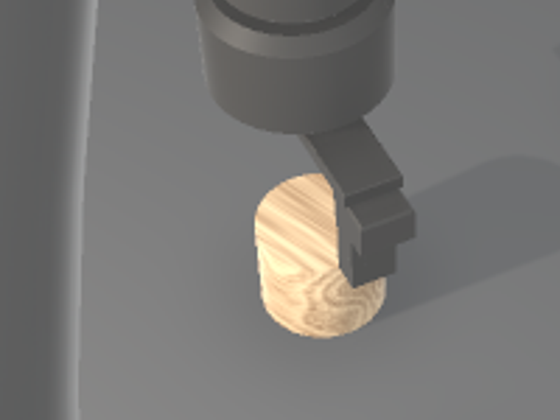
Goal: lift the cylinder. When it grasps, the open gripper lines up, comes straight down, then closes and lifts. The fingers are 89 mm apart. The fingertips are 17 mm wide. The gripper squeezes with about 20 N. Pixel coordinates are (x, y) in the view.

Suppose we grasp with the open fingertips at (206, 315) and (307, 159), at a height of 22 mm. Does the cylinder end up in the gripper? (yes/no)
no
